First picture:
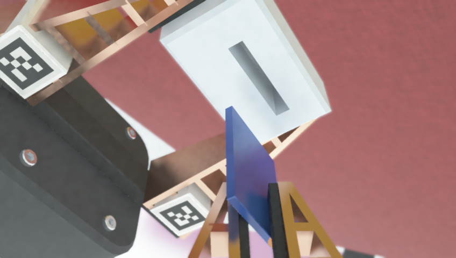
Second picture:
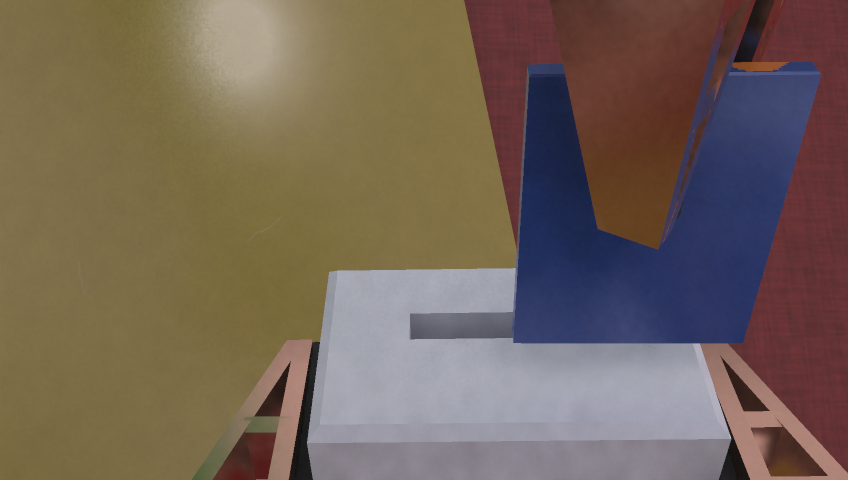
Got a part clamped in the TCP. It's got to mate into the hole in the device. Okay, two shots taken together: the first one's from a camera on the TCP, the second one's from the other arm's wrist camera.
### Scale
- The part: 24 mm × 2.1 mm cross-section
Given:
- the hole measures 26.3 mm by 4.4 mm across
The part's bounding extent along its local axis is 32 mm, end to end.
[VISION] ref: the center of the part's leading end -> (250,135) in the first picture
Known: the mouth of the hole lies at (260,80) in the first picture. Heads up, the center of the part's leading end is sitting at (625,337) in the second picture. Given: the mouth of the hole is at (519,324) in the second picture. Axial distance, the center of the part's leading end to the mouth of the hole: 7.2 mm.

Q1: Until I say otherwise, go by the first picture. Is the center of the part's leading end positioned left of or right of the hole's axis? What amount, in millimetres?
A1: left, 4 mm
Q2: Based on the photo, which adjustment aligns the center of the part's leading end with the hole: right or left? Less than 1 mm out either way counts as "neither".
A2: right
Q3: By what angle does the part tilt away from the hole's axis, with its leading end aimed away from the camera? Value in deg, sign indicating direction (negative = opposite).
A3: 0.0
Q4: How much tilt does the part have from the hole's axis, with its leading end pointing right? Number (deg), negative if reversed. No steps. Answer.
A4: 0.0
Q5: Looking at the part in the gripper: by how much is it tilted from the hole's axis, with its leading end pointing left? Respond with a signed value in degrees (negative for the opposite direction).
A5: 0.0
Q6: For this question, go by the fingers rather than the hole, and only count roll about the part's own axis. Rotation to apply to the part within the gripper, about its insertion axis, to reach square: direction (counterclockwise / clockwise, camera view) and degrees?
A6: clockwise, 31.0°
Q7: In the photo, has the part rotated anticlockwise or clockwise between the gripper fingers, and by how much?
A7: It has rotated 31.0° anticlockwise between the fingers.
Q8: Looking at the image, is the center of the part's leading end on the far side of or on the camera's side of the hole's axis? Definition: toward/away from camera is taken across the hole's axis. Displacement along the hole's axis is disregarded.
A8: far side
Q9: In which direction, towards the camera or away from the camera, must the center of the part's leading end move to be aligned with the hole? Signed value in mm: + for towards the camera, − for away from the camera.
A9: 13
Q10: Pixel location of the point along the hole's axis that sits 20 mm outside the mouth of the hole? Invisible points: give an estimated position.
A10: (265,127)
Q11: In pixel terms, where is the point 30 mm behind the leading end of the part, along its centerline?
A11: (257,221)
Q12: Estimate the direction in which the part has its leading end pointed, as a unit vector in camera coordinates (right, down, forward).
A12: [-0.01, -0.64, 0.77]
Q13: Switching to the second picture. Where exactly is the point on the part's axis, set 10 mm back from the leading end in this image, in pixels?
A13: (638,266)
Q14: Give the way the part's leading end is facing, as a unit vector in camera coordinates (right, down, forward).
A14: [0.02, 0.78, 0.63]
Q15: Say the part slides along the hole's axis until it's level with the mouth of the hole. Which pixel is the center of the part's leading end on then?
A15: (617,383)
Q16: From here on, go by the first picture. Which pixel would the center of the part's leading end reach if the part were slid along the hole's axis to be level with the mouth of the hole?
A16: (249,119)
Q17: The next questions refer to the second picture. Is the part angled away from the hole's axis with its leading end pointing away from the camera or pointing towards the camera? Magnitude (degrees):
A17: 0.0 degrees
